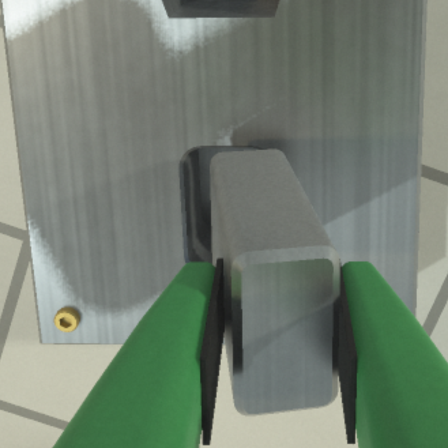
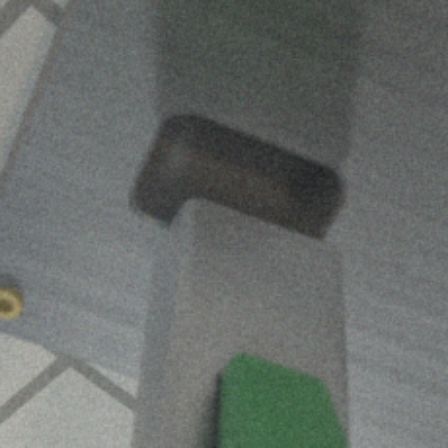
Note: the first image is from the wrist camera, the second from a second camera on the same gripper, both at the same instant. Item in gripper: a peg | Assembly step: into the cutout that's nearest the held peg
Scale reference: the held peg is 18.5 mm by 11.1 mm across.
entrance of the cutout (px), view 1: [228, 213]
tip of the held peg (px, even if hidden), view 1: [248, 208]
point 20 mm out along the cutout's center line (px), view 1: [211, 284]
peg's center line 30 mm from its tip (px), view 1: [282, 318]
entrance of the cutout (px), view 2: [237, 195]
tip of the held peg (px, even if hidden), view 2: [248, 250]
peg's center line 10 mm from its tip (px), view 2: [245, 321]
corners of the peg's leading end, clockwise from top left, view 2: [194, 196], [337, 248], [297, 298], [161, 252]
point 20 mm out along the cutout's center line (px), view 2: [237, 306]
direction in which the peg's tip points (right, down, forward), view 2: [0.04, -0.71, 0.70]
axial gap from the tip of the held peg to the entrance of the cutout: 0.42 cm
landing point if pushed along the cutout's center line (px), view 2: [248, 228]
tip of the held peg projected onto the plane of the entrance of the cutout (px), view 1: [250, 196]
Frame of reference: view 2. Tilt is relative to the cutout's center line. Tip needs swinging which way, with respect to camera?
Away from the camera.
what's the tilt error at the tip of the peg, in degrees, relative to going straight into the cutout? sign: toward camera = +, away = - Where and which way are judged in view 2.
+12.0°
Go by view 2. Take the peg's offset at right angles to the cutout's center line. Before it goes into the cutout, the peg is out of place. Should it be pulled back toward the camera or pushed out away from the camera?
Pulled back
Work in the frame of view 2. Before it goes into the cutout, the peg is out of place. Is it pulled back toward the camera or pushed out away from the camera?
Pushed out
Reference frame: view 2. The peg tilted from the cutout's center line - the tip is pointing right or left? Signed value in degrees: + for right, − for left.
2.1
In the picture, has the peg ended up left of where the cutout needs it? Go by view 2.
No
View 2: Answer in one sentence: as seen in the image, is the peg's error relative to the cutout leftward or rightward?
Its error is rightward.
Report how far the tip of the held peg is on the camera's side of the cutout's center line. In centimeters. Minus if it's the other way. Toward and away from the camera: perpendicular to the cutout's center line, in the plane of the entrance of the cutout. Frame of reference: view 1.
0.36
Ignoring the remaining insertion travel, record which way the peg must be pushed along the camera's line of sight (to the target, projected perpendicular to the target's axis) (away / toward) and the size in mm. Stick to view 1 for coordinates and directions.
Away, 3.6 mm
